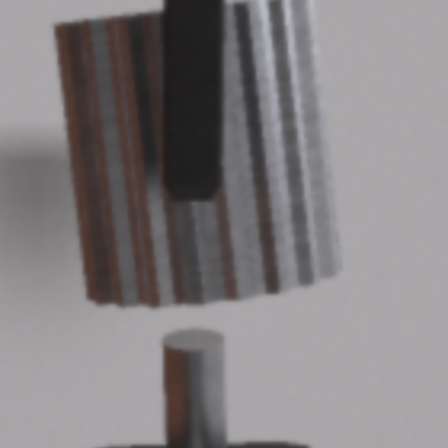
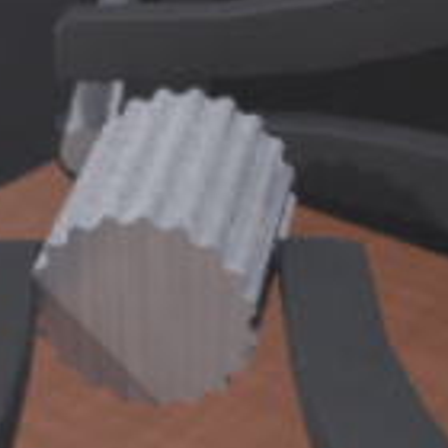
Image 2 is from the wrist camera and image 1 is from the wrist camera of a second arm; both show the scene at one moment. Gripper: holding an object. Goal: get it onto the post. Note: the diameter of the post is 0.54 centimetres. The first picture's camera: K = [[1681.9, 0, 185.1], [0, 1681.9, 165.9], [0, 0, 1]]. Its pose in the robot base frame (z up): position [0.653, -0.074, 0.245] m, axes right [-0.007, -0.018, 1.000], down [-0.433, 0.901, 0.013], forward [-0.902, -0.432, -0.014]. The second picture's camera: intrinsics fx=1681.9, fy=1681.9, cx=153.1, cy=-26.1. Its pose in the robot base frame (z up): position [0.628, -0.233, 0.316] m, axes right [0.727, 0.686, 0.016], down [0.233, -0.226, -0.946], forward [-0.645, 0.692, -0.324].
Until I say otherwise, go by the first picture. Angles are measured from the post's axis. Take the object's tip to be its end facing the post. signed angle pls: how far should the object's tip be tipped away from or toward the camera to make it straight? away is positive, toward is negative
+9°
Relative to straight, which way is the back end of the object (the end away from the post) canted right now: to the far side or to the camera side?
Far side
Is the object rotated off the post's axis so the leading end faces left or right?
right
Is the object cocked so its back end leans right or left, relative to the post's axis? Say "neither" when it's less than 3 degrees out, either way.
left
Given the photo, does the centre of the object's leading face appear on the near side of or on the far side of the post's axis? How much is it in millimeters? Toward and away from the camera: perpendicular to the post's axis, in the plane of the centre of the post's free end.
11 mm to the near side
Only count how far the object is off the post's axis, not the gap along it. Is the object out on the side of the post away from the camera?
No
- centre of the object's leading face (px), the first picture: (214, 282)
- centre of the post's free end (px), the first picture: (193, 339)
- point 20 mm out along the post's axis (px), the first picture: (186, 110)
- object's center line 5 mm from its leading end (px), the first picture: (207, 219)
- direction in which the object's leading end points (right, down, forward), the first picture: [0.12, 0.99, 0.08]
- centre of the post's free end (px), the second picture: (87, 152)
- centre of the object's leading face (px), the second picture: (192, 179)
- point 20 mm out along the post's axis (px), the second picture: (64, 253)
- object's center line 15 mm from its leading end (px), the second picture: (158, 270)
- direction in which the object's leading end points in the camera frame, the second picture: [0.22, -0.43, 0.87]
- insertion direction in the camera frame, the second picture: [0.06, -0.36, 0.93]
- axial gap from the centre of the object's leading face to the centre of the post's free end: 9 mm
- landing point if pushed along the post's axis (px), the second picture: (196, 139)
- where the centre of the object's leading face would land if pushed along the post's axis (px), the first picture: (217, 386)
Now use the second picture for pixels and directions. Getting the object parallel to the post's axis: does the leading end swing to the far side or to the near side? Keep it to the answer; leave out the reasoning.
far side
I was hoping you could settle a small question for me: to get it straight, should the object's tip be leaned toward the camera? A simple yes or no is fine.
No
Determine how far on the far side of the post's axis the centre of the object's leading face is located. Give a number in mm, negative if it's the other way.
-3
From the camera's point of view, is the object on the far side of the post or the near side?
The near side
